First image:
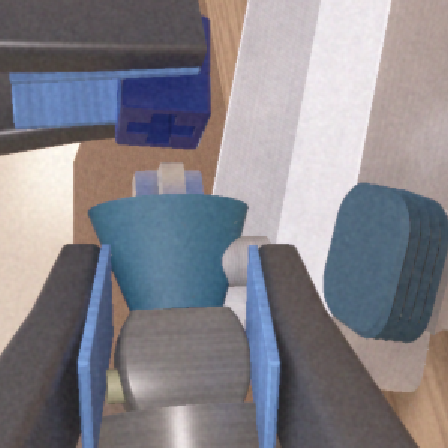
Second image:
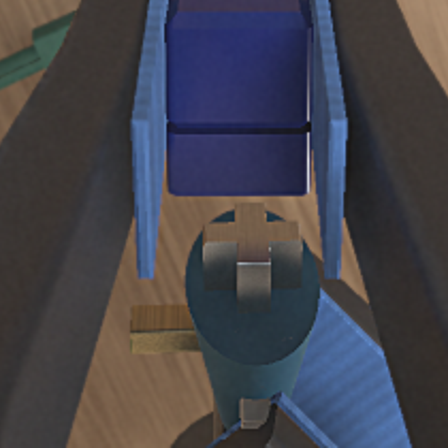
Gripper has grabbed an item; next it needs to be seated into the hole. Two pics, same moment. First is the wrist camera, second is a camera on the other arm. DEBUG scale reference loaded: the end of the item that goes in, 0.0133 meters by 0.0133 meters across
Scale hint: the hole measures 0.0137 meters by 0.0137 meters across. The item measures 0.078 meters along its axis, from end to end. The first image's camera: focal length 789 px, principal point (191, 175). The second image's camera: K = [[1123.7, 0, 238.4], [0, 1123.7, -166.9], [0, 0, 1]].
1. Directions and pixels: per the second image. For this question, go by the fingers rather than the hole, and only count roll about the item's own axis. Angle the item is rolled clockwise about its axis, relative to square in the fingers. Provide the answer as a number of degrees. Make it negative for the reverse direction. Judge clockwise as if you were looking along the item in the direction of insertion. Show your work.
Across its tip, its midline runs from (205, 232) to (298, 230)
Square in the fingers, that would run from (206, 227) to (298, 235)
So it's rolled about 10° clockwise
So: 10
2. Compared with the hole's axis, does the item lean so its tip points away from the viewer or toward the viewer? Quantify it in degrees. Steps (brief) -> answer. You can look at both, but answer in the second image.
Tip at (252, 231)
20 mm back along its center line: (251, 351)
If it were straight, that would be at (251, 360)
The difference has a component of 8.4 px away from the viewer
At about 4.75 px/mm, that's 8.4 / 4.75 = 1.8 mm
Its back end leans asin(1.8 / 20) = 5° that way, so its tip points toward the viewer
So: 5 degrees toward
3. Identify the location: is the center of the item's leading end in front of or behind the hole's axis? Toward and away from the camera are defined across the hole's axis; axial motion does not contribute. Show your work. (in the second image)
The second image: tip at (252, 231), hole at (238, 161)
The first image: tip at (166, 175), hole at (161, 129)
Let g be the gap along the axis, d the offset away from the second image's camera, and s the offset to the right in the second image
s ≈ 1.8 mm
In the second image it looks 9.1 mm out along the axis: 0.88 g - 0.48 d = 9.1
In the first image it looks 1.1 mm across the axis (right is positive): 0.99 d + 0.11 s = 1.1
Solving: g = 10.8 mm, d = 0.9 mm
So: Behind
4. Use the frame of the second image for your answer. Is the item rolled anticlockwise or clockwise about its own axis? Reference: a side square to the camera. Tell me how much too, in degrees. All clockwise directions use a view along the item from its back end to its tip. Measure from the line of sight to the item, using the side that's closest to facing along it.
3 degrees clockwise
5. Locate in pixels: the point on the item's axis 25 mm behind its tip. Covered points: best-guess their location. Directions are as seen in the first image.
(176, 298)
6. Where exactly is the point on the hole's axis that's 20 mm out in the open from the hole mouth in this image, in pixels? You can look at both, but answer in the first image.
(159, 221)
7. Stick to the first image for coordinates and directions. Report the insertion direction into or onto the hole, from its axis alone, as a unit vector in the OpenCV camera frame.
[0.00, -0.92, 0.39]
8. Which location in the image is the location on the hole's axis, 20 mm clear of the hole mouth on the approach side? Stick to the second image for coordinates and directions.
(238, 295)
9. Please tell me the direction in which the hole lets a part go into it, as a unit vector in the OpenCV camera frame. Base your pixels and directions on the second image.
[0.00, -0.98, -0.21]
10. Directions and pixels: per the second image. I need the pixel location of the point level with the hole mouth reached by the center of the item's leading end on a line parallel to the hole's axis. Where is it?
(252, 158)
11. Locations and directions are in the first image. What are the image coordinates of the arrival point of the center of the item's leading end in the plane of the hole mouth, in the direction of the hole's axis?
(167, 126)
